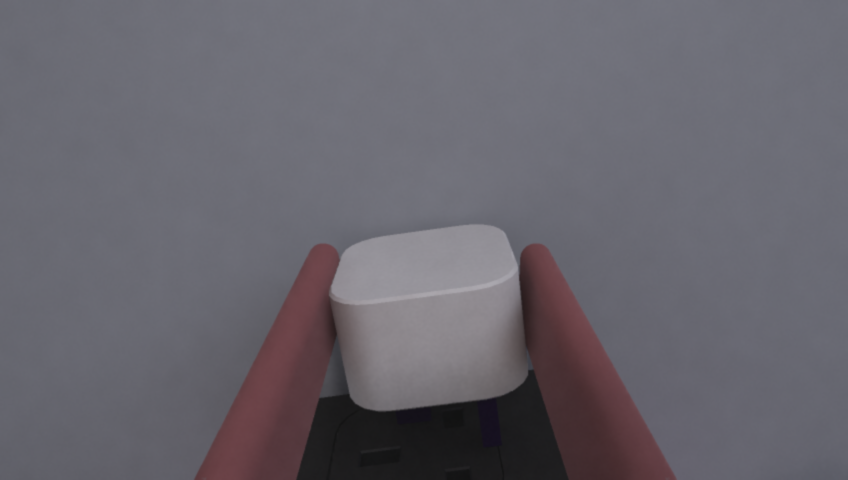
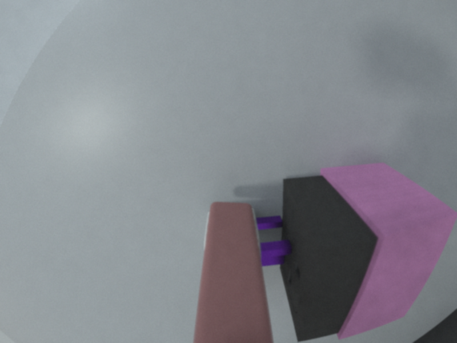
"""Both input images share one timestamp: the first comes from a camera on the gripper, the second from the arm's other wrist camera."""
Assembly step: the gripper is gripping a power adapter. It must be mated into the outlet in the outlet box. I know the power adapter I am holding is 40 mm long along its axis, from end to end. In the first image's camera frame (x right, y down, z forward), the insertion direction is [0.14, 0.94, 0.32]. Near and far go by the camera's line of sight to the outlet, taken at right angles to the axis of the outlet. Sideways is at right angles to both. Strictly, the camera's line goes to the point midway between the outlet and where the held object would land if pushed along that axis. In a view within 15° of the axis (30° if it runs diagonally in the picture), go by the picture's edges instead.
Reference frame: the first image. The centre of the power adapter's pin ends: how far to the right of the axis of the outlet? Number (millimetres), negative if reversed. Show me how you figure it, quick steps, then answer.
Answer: Leading end at (446, 415), outlet at (413, 452)
Gap along the axis ≈ 1.8 mm
Pushed straight in, it lands at (447, 421)
Its miss has a component of 39.0 px right
Scale that way ≈ 4.35 px/mm
Offset = 39.0 / 4.35 = 9.0 mm
Answer: +9.0
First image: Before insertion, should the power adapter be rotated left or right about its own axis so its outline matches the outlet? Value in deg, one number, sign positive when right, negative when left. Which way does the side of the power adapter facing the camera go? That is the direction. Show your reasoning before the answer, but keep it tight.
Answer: Across its leading end, its midline runs from (398, 421) to (495, 409)
Matched to the outlet, that would run from (398, 421) to (495, 408)
So it's rolled about 1° left
Answer: +1
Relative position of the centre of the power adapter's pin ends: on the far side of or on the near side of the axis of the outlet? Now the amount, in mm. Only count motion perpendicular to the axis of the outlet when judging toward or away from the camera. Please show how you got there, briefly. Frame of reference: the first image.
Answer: The first image: leading end at (446, 415), outlet at (413, 452)
The second image: leading end at (285, 246), outlet at (291, 269)
Let g be the gap along the axis, d the offset away from the first image's camera, and s the offset to the right in the first image
s ≈ 8.9 mm
In the first image it looks 6.6 mm out along the axis: 0.8 g + 0.6 d - 0.02 s = 6.6
In the second image it looks -12.6 mm across the axis (down is positive): -0.68 d - 0.74 s = -12.6
Solving: g = 1.8 mm, d = 8.8 mm
Answer: 8.8 mm to the far side
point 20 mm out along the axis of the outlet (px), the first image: (399, 374)
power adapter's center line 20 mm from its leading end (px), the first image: (434, 340)
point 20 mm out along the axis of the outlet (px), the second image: (253, 273)
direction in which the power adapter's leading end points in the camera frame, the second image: [1.00, -0.08, -0.03]
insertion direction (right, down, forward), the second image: [1.00, -0.08, -0.03]
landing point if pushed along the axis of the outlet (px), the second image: (288, 246)
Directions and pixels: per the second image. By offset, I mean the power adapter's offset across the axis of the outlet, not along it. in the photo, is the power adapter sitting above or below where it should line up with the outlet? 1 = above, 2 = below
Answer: 1
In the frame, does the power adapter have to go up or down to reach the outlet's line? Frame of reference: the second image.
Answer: It has to go down in the frame.
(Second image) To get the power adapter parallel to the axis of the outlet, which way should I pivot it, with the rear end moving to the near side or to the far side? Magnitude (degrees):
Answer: 0°
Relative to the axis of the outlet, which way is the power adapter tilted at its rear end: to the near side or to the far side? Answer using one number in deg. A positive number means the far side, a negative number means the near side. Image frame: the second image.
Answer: 0
